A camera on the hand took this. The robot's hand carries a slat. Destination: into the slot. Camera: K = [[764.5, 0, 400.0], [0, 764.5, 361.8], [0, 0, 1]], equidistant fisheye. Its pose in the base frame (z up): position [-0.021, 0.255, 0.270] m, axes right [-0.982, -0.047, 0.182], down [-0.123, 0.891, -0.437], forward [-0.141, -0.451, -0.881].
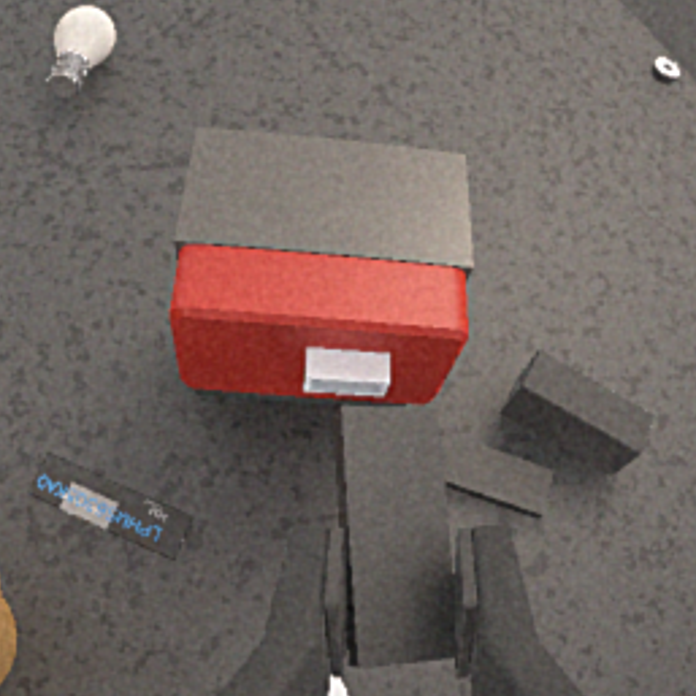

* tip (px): (385, 410)
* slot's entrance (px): (345, 387)
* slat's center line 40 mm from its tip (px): (401, 626)
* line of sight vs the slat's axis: 75 deg
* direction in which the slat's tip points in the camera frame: [-0.08, -0.95, 0.32]
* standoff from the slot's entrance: 30.5 mm
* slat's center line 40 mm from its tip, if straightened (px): (385, 625)
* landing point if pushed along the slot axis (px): (385, 273)
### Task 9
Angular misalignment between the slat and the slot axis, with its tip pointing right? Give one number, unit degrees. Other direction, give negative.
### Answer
-4
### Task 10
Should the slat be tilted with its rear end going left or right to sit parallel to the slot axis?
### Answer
left
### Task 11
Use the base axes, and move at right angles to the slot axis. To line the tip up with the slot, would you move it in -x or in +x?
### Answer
+x
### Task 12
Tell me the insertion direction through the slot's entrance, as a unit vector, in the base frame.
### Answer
[0.05, -1.00, 0.00]
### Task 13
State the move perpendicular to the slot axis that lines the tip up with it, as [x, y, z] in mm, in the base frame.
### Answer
[1.4, 0.1, -57.5]
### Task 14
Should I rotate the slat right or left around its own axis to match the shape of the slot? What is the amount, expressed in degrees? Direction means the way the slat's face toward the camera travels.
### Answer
left, 9 deg
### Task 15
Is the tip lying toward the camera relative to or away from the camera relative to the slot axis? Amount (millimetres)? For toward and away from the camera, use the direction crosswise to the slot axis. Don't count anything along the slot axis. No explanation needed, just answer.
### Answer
toward, 56.8 mm
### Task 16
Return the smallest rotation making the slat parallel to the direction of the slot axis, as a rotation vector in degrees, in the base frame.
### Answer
[7, 0, -5]
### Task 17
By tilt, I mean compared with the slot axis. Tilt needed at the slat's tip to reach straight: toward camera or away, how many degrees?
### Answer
Away, 8°
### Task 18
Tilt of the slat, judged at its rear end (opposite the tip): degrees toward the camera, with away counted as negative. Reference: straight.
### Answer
-8°
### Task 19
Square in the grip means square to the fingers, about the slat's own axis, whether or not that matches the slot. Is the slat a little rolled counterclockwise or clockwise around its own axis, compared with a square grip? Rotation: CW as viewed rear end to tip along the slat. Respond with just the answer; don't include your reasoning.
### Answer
clockwise
